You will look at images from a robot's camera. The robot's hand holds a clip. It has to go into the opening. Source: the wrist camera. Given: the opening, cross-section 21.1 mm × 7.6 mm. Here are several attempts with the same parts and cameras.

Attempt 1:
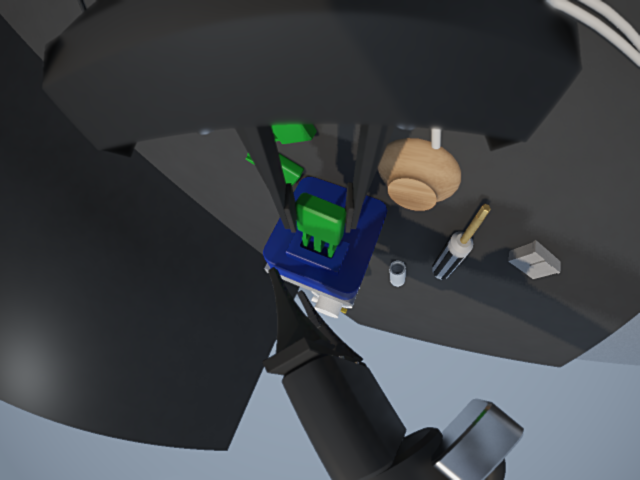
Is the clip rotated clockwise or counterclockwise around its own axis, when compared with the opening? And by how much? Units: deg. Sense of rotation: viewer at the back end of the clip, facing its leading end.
3° clockwise
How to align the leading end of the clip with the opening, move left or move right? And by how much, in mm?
1.1 mm left
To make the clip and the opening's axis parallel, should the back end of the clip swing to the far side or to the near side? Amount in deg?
5° to the near side
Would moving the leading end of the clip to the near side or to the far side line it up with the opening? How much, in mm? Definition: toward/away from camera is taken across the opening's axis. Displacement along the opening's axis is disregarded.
1.6 mm to the far side
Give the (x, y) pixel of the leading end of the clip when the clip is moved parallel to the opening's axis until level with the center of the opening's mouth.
(319, 249)
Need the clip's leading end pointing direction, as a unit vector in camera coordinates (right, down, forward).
[-0.04, 0.47, 0.88]

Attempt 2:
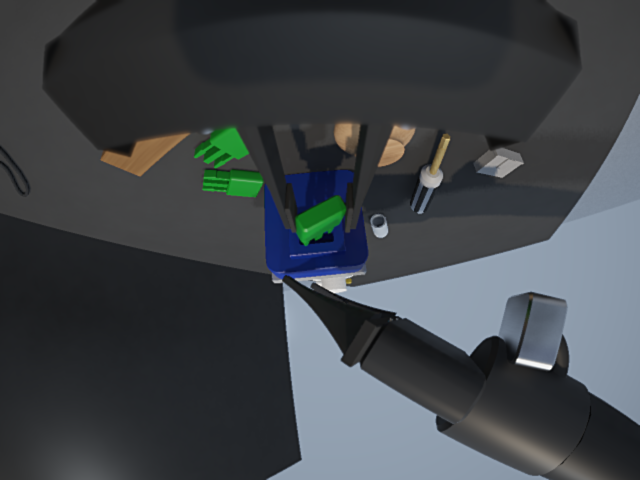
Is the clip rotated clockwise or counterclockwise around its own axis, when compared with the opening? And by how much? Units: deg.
25° counterclockwise
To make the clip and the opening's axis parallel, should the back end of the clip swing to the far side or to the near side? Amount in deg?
6° to the far side
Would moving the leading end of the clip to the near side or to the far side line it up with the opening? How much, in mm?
0.1 mm to the near side
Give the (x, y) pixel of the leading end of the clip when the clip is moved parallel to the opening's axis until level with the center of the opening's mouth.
(316, 237)
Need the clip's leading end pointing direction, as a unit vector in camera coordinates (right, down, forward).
[-0.12, 0.22, 0.97]

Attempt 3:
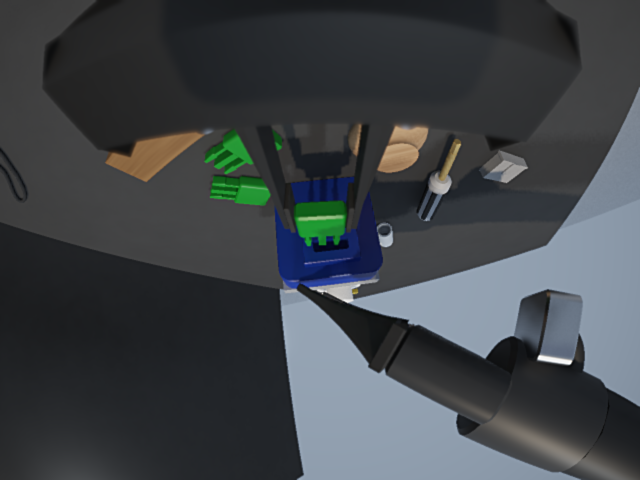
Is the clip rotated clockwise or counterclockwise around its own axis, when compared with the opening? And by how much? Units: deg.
4° clockwise
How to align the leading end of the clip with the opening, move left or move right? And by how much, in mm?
5.0 mm right
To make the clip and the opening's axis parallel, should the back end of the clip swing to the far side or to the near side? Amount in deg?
1° to the far side
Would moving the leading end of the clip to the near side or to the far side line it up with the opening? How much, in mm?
1.3 mm to the near side
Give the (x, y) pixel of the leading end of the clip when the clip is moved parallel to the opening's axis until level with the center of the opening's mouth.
(322, 242)
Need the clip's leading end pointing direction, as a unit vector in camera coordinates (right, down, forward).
[0.00, 0.33, 0.94]

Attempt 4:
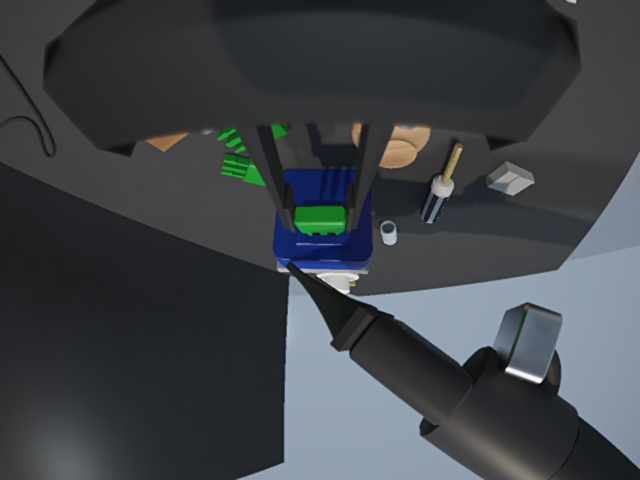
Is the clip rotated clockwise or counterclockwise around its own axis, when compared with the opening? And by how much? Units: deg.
1° counterclockwise
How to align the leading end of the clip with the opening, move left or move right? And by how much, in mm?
0.2 mm left
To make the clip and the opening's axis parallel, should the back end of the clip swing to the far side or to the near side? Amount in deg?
12° to the far side
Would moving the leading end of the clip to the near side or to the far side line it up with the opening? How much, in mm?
4.1 mm to the far side
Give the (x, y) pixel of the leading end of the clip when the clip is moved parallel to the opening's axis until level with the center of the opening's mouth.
(324, 235)
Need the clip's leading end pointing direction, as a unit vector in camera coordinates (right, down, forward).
[0.03, 0.12, 0.99]

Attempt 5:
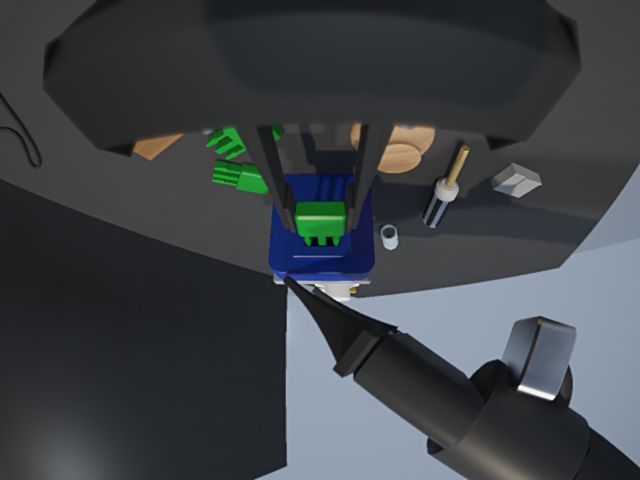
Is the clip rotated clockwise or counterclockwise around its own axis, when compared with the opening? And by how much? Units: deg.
0°
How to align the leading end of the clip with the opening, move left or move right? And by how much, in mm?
0.0 mm
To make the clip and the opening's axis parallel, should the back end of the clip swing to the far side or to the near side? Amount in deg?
0°
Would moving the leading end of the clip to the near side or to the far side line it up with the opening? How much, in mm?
0.0 mm
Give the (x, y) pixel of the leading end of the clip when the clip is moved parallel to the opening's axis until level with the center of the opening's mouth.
(322, 240)
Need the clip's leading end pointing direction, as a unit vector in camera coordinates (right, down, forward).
[0.00, 0.33, 0.94]

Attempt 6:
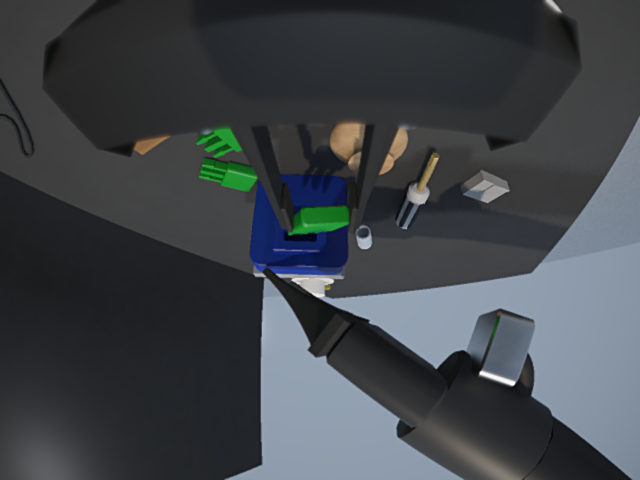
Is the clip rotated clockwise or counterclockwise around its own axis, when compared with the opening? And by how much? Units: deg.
10° counterclockwise
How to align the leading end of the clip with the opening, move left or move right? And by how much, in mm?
1.5 mm left
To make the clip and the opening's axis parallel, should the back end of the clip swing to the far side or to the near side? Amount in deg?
14° to the far side
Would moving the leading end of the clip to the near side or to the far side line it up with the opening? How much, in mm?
1.2 mm to the far side
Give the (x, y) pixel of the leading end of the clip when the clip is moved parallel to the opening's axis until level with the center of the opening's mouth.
(302, 237)
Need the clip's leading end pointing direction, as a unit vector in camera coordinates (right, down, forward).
[-0.36, 0.11, 0.93]

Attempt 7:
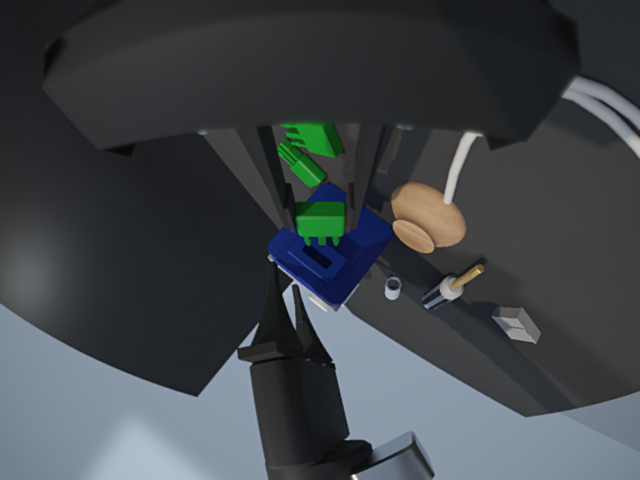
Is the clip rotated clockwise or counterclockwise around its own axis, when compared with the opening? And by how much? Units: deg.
38° counterclockwise
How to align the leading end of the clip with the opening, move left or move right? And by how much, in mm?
2.8 mm left
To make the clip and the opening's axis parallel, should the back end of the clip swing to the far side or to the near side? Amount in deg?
2° to the near side
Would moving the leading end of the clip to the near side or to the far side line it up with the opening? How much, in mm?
4.4 mm to the near side
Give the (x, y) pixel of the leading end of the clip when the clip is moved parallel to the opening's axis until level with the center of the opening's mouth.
(321, 249)
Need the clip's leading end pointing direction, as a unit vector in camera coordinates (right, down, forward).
[0.00, 0.33, 0.94]

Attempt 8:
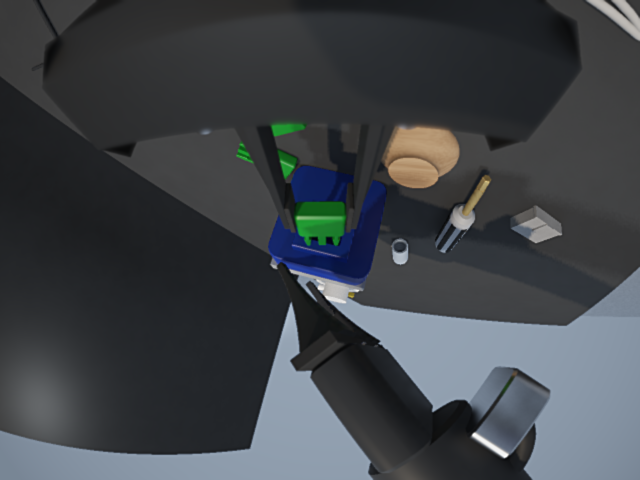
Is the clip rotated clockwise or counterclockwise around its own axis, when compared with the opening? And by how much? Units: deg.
15° counterclockwise
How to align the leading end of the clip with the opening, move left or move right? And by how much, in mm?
0.9 mm right
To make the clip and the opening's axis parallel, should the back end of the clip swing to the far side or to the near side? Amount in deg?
0°
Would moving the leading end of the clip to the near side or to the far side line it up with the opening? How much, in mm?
2.4 mm to the far side
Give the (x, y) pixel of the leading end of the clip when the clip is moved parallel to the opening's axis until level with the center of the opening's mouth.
(322, 240)
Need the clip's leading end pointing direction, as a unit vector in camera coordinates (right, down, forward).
[0.00, 0.33, 0.94]
